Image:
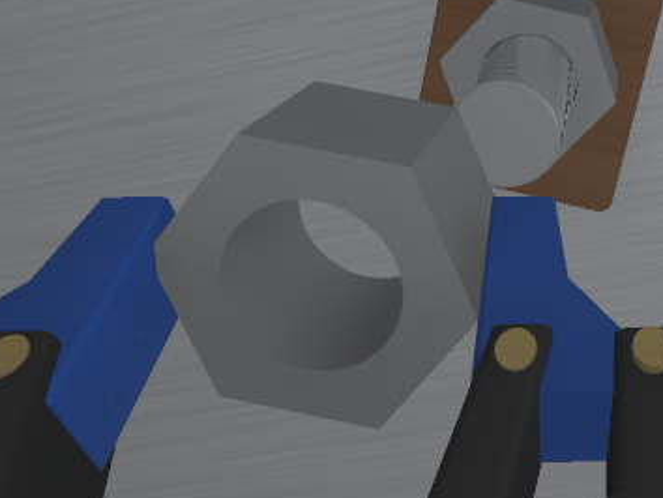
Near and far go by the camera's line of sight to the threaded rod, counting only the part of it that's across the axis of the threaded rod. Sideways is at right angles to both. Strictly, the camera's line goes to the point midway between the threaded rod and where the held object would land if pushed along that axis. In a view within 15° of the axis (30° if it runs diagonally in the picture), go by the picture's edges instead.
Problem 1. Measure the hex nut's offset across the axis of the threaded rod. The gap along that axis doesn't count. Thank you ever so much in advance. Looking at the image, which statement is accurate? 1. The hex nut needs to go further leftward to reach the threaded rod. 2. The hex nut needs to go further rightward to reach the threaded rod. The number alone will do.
2
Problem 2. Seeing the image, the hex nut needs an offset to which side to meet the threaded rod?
The right
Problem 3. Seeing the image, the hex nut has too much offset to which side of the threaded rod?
The left
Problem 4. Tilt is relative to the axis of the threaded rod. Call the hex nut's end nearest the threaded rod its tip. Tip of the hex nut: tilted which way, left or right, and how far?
2° to the right
